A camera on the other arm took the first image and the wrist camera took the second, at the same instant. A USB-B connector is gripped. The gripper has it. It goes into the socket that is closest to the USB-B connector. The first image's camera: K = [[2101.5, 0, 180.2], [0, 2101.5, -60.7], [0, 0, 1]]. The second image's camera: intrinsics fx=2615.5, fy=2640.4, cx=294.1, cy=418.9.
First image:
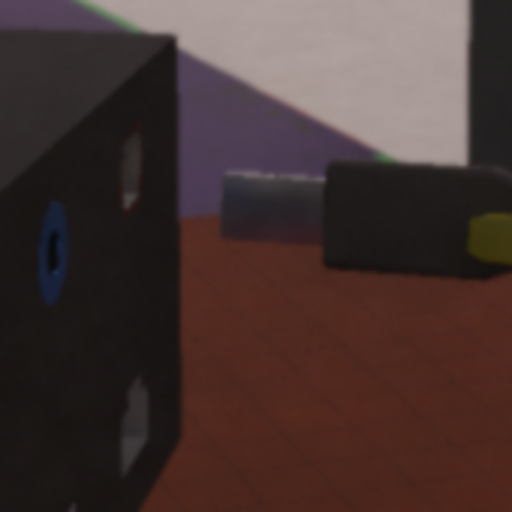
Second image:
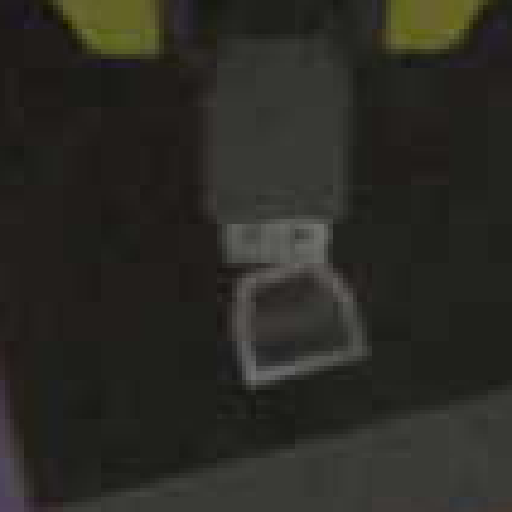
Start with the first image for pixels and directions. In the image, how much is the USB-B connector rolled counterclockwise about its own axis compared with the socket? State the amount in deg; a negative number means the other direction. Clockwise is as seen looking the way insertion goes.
-14

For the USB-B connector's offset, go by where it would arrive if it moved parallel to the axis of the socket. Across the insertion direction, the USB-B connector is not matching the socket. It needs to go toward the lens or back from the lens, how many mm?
Toward the lens, 1 mm.

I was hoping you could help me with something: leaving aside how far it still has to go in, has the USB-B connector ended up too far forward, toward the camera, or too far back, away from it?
back

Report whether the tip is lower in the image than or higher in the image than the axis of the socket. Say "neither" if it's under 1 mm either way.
lower

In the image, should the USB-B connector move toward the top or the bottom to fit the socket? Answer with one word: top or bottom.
top

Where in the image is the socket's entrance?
[130, 169]

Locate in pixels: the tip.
[227, 205]

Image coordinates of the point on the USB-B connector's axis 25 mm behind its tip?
[447, 220]

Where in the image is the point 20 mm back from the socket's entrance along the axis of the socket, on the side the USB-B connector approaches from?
[303, 178]

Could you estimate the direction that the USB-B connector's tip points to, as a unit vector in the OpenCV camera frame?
[-0.97, -0.03, 0.26]

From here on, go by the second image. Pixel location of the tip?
[275, 222]

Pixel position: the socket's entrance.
[294, 318]

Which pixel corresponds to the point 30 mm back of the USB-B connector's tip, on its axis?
[272, 33]

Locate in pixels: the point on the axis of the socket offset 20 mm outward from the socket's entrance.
[283, 216]

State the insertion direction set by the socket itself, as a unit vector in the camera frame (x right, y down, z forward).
[0.04, 0.35, 0.94]

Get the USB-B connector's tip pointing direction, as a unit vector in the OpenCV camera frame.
[0.00, 0.36, 0.93]

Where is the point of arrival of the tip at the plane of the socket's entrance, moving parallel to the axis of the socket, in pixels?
[282, 279]

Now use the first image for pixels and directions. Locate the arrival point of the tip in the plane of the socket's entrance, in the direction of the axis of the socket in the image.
[131, 200]
